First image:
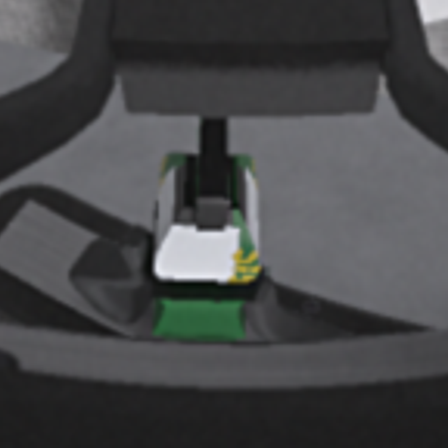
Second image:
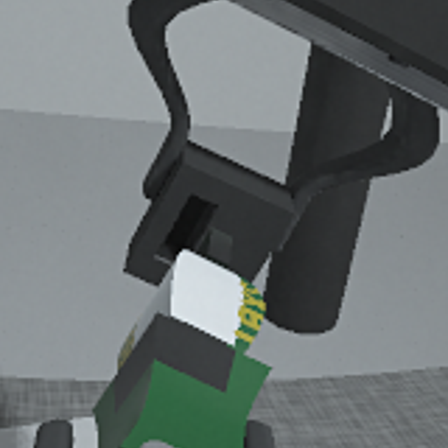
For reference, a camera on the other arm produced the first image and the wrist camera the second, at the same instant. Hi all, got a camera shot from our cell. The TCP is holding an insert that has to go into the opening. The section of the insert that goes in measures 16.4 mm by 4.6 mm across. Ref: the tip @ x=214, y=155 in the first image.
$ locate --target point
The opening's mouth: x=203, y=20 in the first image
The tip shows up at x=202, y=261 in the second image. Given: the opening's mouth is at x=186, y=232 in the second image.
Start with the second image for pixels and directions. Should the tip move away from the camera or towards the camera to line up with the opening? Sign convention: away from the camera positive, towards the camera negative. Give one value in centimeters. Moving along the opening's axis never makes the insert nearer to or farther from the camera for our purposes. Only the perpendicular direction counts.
+0.65
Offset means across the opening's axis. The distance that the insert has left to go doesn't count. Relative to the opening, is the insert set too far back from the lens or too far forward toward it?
Too far forward toward the lens, 6.5 mm.
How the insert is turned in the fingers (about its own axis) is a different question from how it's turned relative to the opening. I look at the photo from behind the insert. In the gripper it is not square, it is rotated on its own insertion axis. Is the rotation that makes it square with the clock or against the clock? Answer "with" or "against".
against
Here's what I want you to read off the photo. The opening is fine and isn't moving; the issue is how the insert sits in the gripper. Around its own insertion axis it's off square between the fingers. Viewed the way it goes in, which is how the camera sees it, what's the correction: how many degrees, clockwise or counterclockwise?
26.9 degrees counterclockwise
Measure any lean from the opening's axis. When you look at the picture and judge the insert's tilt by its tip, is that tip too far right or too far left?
The tip is too far right.
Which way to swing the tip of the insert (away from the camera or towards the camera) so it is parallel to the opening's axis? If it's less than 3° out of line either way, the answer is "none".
none
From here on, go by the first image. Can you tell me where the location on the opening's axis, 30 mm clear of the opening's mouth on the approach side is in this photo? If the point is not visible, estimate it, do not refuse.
x=211, y=129
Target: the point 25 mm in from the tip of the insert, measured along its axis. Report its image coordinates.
x=207, y=217
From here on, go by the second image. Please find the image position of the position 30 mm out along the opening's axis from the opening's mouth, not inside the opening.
x=181, y=300
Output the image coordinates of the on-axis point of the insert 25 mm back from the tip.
x=190, y=329
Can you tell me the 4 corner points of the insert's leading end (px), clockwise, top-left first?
x=211, y=227, x=231, y=237, x=193, y=294, x=175, y=285
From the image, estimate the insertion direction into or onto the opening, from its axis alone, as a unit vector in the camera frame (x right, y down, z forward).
[0.10, -0.25, 0.96]
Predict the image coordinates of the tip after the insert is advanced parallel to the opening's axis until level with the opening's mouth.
x=203, y=208
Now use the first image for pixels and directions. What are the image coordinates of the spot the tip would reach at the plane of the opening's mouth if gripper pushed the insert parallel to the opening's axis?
x=207, y=64
